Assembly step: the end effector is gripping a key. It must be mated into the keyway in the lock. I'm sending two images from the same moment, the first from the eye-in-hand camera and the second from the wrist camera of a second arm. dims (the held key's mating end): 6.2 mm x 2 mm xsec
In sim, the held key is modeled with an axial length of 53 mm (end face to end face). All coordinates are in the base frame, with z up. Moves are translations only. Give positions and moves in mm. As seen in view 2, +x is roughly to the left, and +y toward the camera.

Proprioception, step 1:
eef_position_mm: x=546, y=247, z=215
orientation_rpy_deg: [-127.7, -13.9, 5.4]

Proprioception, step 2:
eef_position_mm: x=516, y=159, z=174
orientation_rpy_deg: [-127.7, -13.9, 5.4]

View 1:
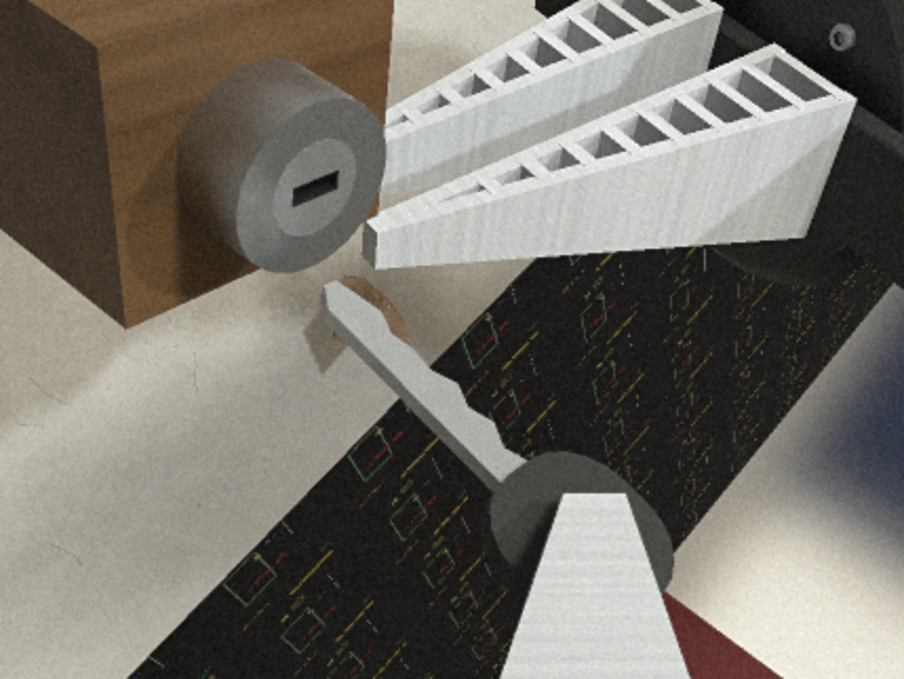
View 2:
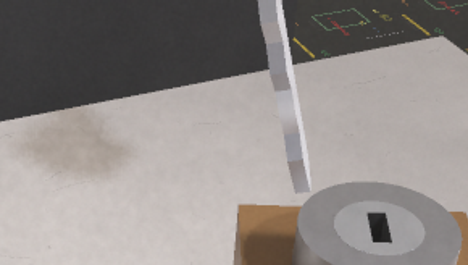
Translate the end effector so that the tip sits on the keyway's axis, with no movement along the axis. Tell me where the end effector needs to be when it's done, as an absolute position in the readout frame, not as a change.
x=505, y=160, z=174

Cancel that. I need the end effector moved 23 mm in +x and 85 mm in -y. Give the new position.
x=539, y=74, z=174

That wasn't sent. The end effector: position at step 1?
x=546, y=247, z=215

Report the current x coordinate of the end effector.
516 mm

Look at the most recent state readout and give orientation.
[-127.7, -13.9, 5.4]
